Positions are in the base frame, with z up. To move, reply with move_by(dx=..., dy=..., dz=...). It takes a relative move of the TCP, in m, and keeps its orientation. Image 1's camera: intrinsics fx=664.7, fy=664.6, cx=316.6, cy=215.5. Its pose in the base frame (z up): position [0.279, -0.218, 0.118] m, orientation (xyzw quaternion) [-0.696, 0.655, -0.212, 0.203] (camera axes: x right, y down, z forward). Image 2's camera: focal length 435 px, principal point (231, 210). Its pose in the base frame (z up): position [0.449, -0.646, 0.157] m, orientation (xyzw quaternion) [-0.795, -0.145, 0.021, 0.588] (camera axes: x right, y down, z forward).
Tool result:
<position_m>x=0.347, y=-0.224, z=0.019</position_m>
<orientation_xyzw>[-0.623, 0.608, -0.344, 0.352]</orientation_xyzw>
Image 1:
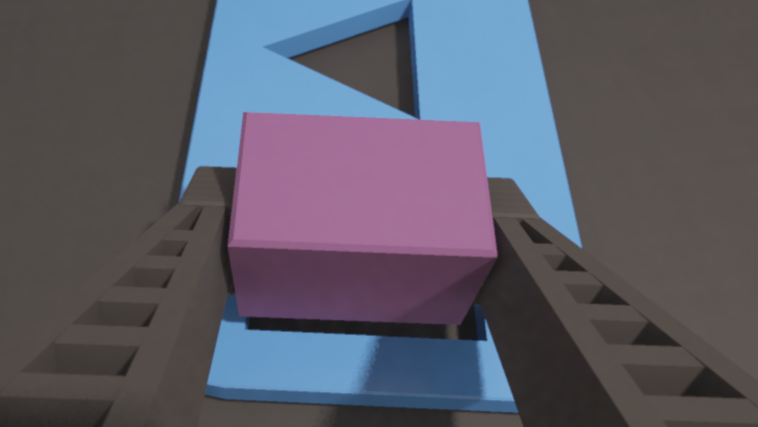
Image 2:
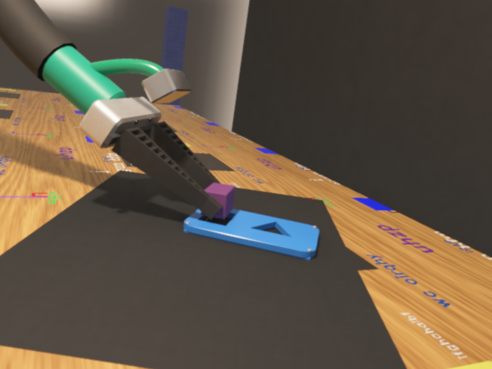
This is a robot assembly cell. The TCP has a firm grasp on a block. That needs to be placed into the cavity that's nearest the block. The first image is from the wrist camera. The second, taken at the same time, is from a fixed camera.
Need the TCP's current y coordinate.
-0.224 m

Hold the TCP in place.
move_by(dx=0.000, dy=0.000, dz=0.000)
